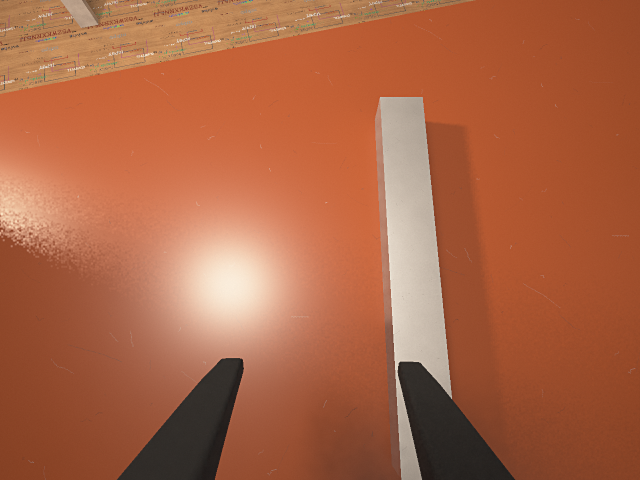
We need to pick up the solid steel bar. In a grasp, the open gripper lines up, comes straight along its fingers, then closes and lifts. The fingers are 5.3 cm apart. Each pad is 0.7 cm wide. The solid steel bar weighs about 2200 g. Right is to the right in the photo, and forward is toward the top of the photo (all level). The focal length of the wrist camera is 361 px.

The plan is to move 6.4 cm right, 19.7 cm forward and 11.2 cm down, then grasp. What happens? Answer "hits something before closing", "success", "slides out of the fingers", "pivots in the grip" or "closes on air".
closes on air

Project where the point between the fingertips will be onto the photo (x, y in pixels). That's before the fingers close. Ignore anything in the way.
(399, 100)

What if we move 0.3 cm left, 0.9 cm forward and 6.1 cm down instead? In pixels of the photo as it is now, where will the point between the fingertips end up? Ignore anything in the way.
(314, 342)

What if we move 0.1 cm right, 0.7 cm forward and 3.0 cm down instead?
(322, 346)
